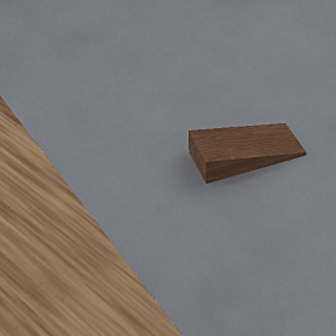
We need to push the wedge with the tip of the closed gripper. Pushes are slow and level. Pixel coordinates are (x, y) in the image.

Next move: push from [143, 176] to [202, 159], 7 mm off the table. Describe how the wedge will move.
It slides along with almost no turn.
